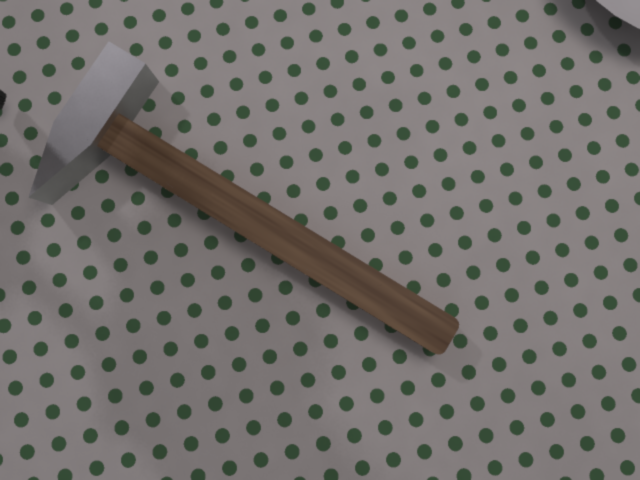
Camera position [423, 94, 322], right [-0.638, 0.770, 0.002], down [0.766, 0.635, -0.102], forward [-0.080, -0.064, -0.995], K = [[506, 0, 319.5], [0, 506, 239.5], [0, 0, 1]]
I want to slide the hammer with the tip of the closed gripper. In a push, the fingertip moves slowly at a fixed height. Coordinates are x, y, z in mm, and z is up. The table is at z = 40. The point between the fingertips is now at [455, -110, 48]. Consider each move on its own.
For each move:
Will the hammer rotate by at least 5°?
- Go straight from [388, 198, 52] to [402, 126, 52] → No
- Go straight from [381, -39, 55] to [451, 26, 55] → Yes
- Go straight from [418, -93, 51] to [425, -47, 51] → No
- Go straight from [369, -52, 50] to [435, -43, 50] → No
